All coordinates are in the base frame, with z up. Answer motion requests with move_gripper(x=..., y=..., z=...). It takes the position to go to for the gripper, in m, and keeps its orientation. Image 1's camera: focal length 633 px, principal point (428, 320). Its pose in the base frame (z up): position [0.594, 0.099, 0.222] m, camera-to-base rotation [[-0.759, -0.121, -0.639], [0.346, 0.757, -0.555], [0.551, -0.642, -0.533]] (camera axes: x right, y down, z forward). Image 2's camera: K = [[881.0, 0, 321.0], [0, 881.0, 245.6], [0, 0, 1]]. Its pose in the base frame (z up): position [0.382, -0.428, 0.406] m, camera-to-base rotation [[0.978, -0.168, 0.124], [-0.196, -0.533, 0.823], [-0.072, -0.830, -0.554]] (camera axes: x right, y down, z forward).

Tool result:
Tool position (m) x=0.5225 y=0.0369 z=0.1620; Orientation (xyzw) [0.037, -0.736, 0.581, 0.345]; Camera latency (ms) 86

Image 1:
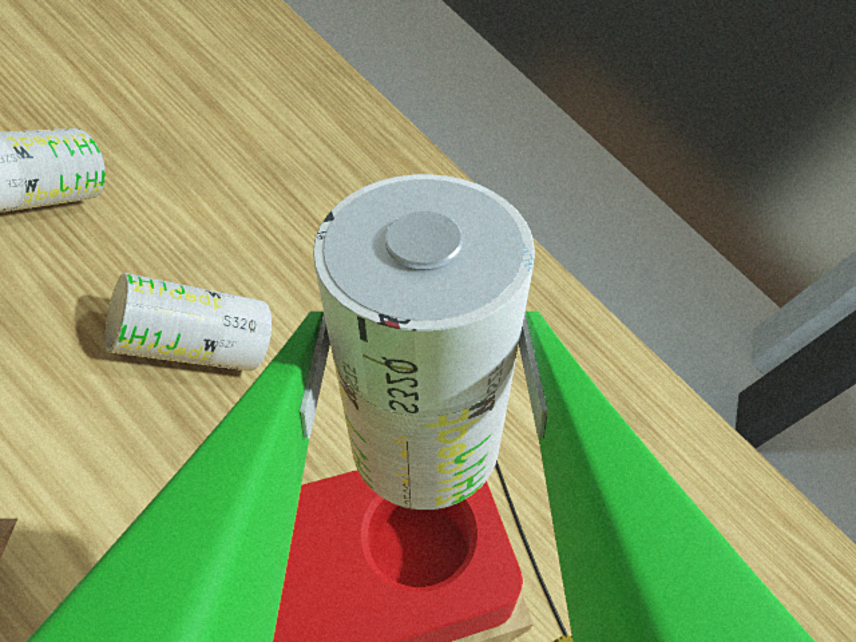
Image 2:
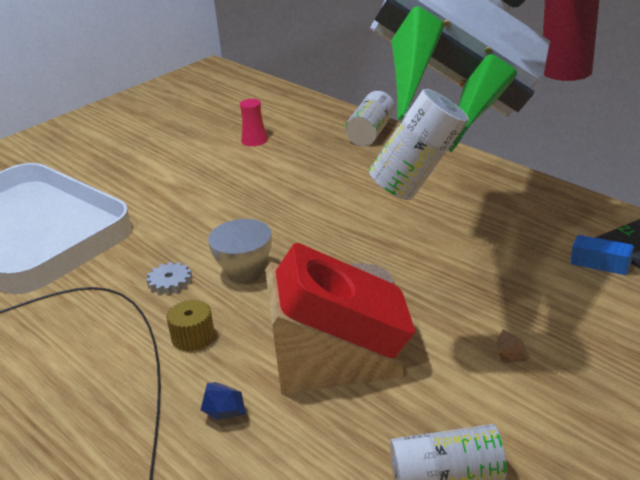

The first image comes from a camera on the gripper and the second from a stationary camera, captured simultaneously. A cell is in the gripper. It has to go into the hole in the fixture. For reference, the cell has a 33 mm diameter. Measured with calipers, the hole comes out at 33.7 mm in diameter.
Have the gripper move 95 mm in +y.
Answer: move_gripper(x=0.5225, y=0.1319, z=0.1620)
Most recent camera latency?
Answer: 86 ms
